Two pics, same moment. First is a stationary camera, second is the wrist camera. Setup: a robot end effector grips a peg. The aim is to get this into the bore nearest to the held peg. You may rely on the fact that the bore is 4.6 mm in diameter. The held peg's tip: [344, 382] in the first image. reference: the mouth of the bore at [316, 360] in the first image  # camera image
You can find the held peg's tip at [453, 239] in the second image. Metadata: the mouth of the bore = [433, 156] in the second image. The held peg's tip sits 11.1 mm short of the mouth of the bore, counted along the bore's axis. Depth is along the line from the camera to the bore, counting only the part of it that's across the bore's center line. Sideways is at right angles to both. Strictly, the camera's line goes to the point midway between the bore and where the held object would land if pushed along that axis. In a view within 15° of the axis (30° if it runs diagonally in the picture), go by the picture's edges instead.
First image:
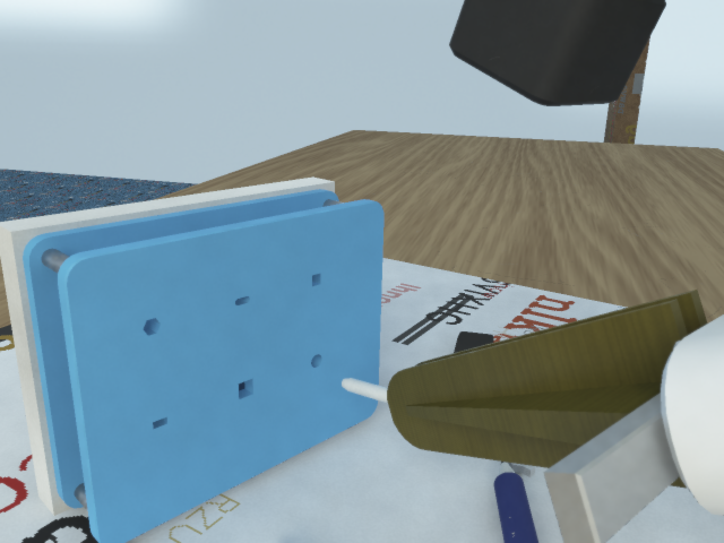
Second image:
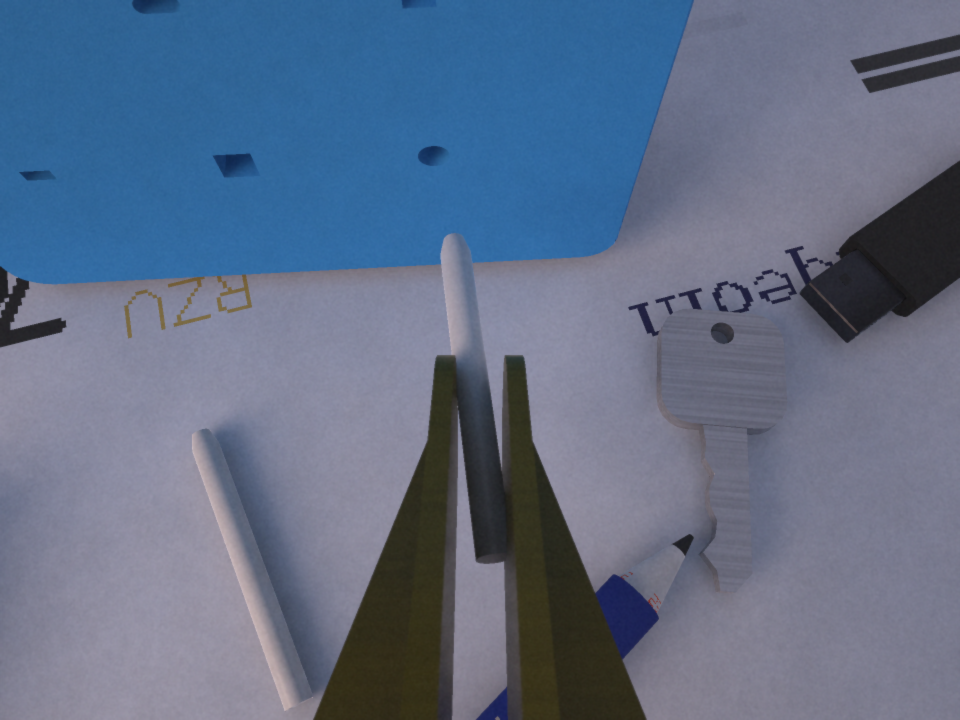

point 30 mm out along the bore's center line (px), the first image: [383, 394]
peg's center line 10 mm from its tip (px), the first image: [368, 389]
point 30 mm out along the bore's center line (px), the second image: [442, 352]
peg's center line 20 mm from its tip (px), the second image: [469, 362]
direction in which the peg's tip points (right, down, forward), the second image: [-0.12, -0.87, 0.48]
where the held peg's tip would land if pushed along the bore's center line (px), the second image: [450, 174]
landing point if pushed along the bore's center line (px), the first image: [321, 371]
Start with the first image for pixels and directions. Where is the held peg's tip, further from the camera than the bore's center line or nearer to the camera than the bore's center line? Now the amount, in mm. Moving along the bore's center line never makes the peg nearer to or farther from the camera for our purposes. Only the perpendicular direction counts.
4.4 mm further
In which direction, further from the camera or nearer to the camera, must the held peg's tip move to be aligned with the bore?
nearer
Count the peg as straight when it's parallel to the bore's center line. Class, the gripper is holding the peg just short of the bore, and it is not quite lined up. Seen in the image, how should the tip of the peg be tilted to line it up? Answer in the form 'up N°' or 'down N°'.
up 8°
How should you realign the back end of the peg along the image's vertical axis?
Tilt it down
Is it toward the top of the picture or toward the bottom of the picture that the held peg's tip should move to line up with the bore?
up
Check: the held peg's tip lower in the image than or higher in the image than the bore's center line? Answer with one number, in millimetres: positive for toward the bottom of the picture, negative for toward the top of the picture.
2.2
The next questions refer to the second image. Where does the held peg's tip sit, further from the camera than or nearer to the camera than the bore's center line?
further
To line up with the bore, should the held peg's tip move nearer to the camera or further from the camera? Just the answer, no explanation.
nearer
